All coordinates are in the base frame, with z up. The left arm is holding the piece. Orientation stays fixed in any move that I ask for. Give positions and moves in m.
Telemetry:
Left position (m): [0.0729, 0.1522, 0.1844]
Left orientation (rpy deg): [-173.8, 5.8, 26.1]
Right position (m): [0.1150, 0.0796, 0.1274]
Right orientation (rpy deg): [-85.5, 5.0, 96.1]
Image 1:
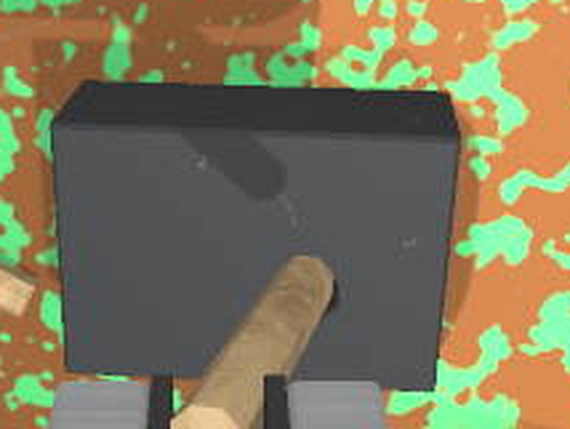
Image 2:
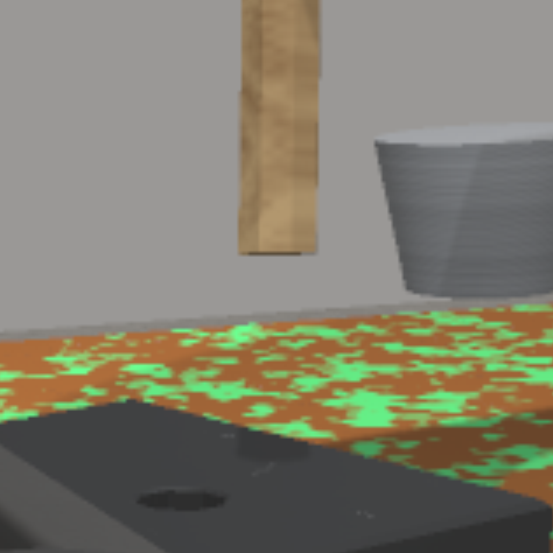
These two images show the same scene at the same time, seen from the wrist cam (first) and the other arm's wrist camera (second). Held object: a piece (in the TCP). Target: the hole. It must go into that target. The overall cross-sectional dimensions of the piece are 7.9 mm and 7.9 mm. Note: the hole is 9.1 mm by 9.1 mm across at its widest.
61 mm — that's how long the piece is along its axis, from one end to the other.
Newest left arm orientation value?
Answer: [-173.8, 5.8, 26.1]
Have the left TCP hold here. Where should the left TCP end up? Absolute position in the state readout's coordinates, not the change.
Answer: [0.0729, 0.1522, 0.1844]
